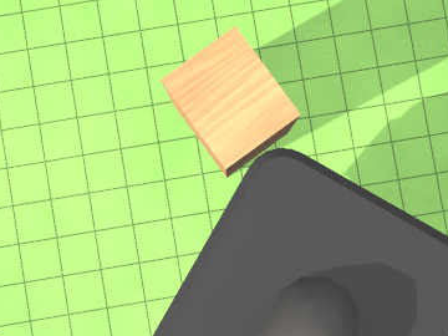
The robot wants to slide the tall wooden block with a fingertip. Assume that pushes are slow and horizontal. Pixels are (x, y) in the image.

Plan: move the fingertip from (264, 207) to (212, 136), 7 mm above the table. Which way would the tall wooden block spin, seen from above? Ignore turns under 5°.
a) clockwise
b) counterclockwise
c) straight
a
